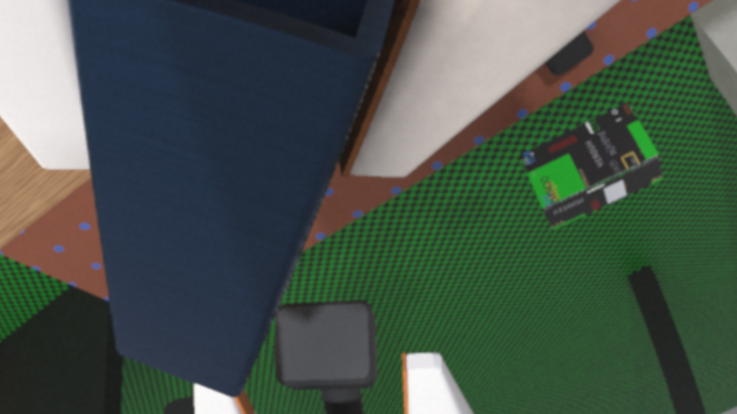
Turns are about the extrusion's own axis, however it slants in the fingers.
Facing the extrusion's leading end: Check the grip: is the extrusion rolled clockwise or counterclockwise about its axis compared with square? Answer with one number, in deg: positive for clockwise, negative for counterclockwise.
-22.0
